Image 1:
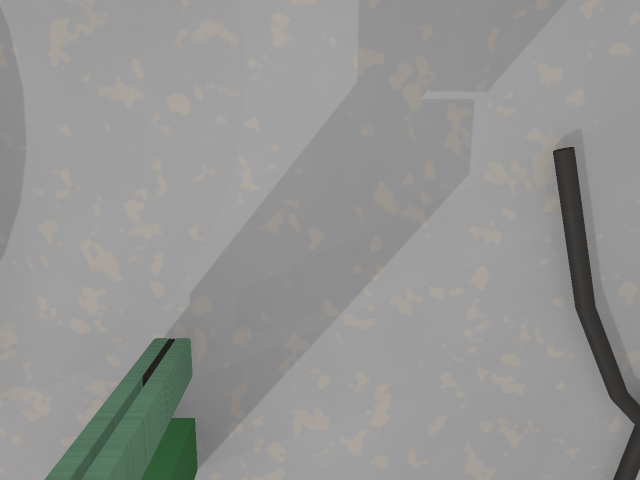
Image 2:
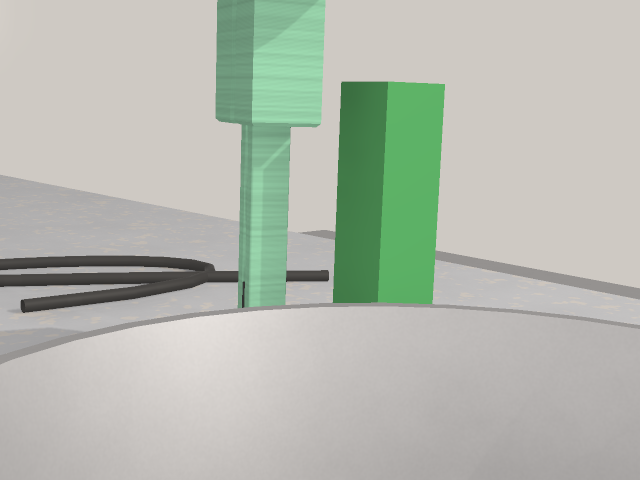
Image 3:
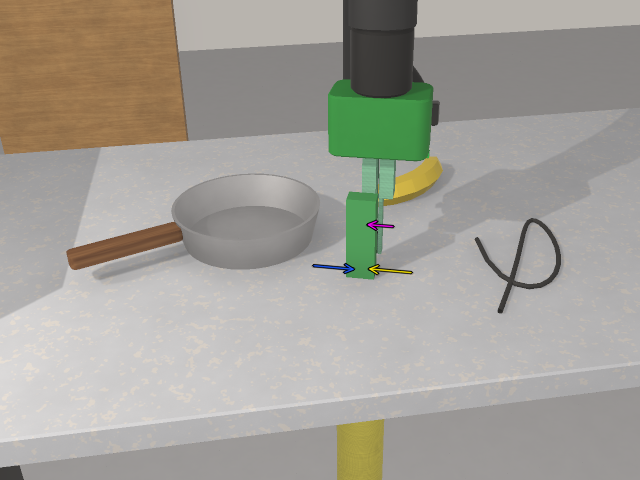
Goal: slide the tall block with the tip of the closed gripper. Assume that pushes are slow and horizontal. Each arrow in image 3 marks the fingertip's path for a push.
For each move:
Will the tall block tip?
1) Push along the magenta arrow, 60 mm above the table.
Yes.
